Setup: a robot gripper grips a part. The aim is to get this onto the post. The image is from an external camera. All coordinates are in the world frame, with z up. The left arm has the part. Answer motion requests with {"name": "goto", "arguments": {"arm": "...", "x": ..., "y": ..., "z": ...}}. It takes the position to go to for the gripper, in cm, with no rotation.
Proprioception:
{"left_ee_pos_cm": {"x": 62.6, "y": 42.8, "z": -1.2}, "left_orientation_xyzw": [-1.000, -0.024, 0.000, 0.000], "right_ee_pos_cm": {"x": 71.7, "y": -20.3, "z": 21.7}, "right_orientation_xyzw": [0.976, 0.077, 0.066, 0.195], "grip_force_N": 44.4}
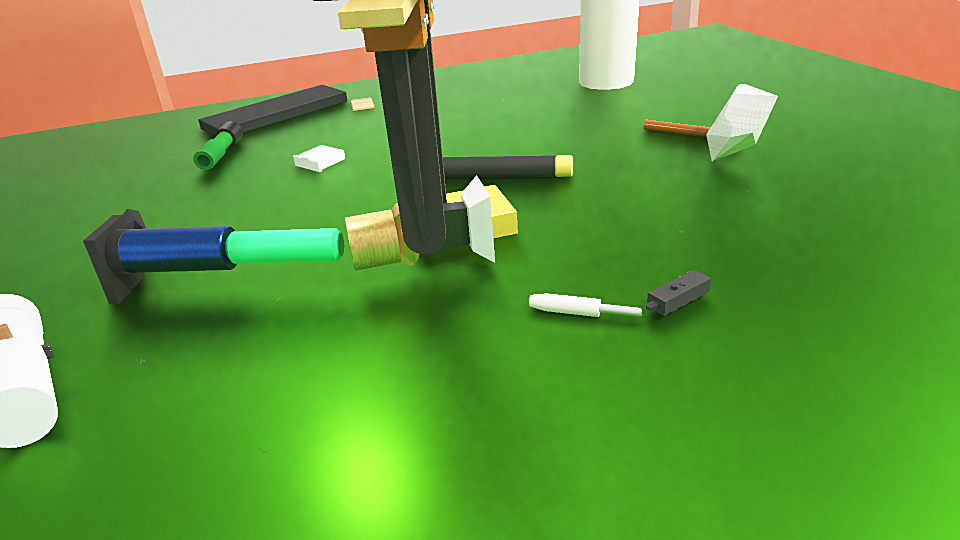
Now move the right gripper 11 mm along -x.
{"name": "goto", "arguments": {"arm": "right", "x": 70.6, "y": -20.3, "z": 21.7}}
